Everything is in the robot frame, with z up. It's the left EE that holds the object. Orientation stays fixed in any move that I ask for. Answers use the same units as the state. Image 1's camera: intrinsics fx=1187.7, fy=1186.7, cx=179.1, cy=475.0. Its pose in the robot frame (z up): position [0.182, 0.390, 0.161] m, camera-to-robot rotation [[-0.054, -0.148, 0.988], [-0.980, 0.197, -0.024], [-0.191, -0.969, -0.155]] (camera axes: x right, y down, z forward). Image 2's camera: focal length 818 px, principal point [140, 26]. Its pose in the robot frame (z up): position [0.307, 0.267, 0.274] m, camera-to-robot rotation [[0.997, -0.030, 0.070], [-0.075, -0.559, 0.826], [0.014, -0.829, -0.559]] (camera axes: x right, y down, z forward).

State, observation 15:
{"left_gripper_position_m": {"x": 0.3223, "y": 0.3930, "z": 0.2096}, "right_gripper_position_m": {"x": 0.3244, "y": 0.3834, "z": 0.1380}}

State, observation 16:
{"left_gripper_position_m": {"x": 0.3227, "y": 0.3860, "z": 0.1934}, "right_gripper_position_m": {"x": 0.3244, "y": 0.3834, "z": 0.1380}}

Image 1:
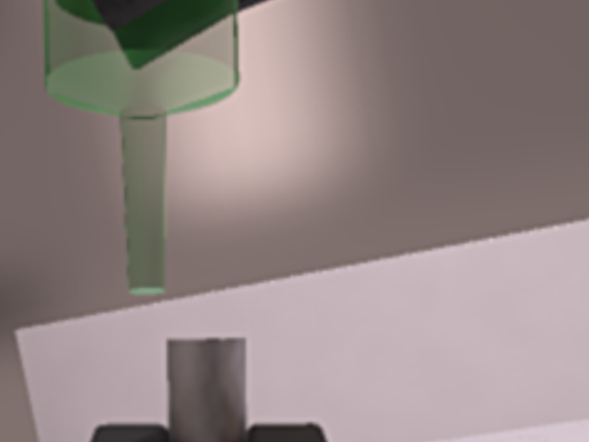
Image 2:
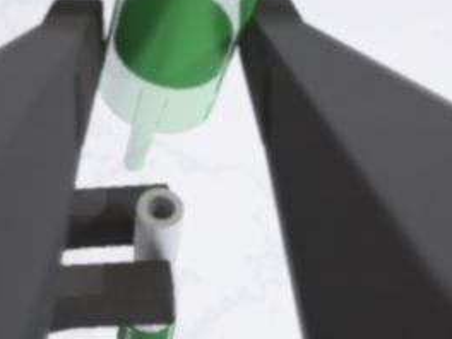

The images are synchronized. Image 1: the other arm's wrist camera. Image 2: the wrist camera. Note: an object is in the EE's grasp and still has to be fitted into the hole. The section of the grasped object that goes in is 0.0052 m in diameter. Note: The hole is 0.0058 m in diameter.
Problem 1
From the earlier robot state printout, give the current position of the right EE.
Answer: {"x": 0.3244, "y": 0.3834, "z": 0.1380}
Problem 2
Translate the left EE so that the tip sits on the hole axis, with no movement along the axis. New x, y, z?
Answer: {"x": 0.3281, "y": 0.3793, "z": 0.1921}
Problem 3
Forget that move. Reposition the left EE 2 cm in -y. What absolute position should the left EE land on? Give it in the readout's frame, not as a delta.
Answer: {"x": 0.3227, "y": 0.3660, "z": 0.1934}
